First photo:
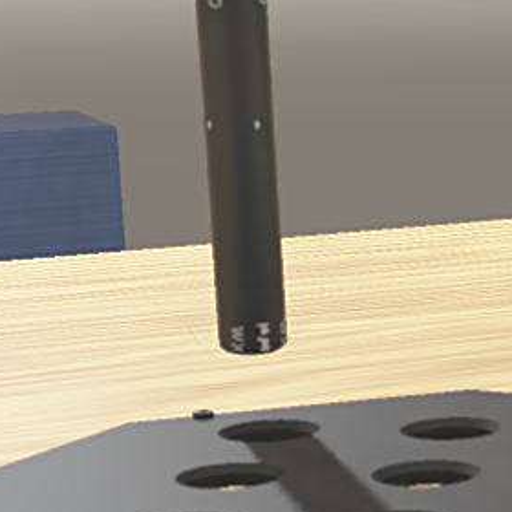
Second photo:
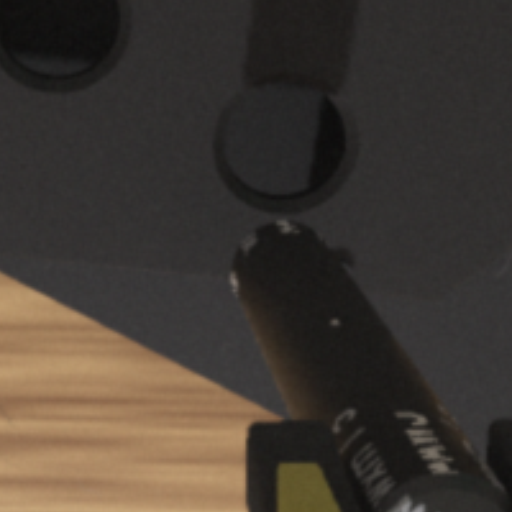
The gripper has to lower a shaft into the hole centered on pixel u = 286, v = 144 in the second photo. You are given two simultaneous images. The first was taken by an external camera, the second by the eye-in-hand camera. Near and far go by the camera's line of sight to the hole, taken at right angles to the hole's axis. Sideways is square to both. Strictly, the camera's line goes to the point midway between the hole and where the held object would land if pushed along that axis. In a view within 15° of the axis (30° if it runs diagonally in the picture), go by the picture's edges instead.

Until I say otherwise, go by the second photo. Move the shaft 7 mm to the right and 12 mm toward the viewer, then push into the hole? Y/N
No. Swing the shaft's back end 3 degrees to the left and 3 degrees away from the viewer, pivoting on its tip. Then make that move, and guide it straight in.
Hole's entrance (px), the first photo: (269,430)
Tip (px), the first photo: (253,347)
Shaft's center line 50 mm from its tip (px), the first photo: (238,113)
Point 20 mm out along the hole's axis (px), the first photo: (264,336)
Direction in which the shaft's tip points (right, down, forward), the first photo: [0.00, 0.96, 0.29]
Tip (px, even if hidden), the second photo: (282,269)
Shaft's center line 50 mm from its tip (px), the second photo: (349,386)
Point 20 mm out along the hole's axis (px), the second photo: (304,182)
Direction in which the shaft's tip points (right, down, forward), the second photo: [-0.02, -0.23, 0.97]
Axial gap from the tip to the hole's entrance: 15 mm
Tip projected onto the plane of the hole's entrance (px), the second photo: (270,236)
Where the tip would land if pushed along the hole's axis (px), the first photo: (257,416)
